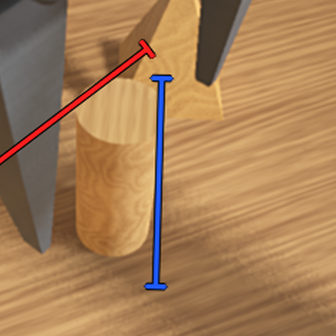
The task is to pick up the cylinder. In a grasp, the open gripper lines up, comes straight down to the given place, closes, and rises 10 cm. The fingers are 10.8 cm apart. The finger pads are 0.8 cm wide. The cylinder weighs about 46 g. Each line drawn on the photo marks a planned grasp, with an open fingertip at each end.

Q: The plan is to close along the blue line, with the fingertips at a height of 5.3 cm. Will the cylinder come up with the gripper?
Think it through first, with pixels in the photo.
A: Open fingertips: (155, 286) and (161, 78)
Way in: clear.
The fingers overlap it by 2.8 cm from their tips.
They meet a corner or a slope.
That's too steep for friction to hold.
Answer: No
